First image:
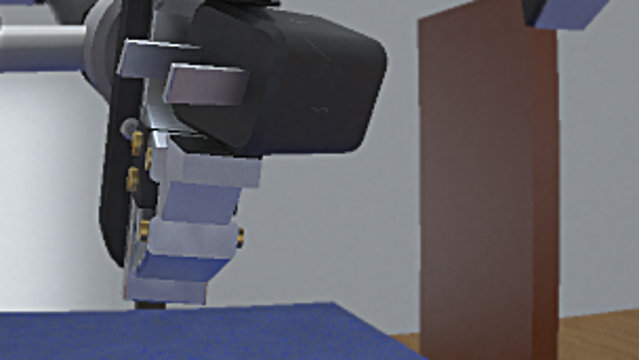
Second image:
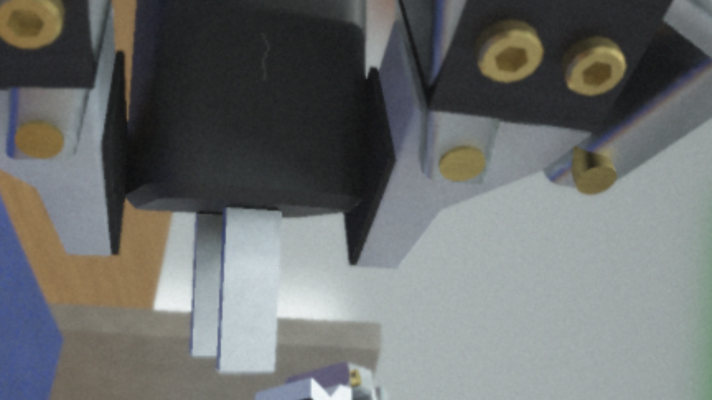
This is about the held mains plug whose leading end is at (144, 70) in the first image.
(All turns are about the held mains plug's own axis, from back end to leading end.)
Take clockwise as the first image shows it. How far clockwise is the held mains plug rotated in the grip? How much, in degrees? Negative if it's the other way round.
13

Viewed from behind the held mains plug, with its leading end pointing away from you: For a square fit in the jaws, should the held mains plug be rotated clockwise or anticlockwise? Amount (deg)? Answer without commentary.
13° clockwise

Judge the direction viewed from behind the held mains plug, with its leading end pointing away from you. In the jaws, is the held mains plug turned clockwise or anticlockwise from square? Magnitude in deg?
13° anticlockwise

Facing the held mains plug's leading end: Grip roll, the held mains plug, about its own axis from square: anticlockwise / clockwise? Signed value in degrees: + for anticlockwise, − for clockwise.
-13
